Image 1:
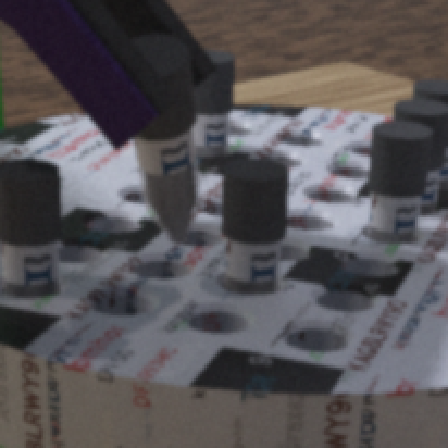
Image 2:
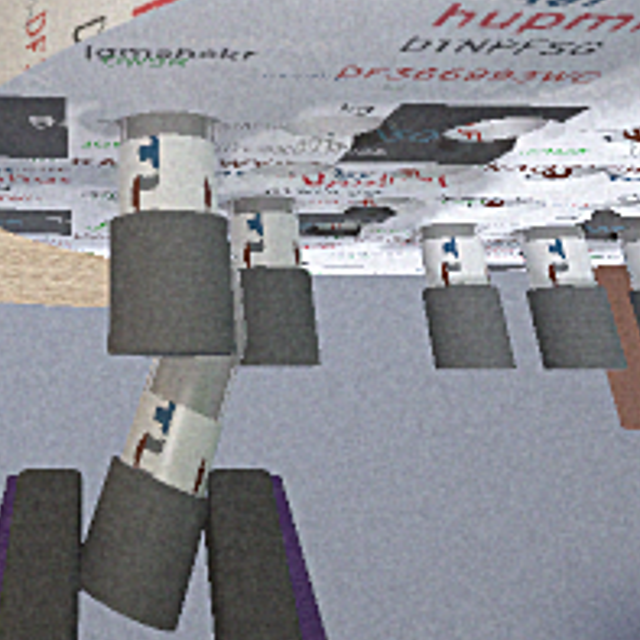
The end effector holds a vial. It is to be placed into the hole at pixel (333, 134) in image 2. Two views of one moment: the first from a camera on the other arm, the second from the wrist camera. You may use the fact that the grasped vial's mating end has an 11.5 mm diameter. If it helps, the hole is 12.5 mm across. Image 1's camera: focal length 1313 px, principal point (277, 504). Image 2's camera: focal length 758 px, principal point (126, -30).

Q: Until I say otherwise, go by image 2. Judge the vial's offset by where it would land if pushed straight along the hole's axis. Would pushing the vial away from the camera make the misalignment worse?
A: Yes
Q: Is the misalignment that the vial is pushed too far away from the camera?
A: Yes
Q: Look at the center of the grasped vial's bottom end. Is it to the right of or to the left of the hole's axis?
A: Left
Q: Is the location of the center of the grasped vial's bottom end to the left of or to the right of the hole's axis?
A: Left
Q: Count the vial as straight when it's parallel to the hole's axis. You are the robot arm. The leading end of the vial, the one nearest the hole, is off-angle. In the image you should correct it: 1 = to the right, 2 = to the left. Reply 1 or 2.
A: 2
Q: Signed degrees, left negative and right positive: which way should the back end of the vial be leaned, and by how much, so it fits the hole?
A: +20.5°
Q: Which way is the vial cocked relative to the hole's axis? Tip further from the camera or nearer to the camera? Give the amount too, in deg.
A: Further, 4.6°
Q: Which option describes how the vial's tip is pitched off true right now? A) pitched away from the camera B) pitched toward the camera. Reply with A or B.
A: A
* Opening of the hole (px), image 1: (74, 250)
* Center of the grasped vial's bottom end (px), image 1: (178, 240)
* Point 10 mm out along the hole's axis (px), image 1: (73, 207)
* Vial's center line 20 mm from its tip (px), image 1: (167, 161)
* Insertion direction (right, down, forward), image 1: [-0.05, 0.85, 0.53]
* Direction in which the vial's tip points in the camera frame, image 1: [0.05, 0.61, 0.79]
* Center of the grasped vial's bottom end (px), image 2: (228, 254)
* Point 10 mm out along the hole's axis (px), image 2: (344, 216)
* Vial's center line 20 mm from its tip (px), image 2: (185, 397)
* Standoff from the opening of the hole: 10.0 mm
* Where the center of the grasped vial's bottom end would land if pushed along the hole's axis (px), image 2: (224, 186)
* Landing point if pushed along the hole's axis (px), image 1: (178, 285)
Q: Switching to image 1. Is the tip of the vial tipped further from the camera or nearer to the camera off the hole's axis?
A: Further
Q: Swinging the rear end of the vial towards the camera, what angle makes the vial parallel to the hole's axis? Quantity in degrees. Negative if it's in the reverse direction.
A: -19.6
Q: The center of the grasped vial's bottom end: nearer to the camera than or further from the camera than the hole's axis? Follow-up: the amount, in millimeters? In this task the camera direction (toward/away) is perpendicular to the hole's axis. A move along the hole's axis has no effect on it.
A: Nearer, 19.5 mm
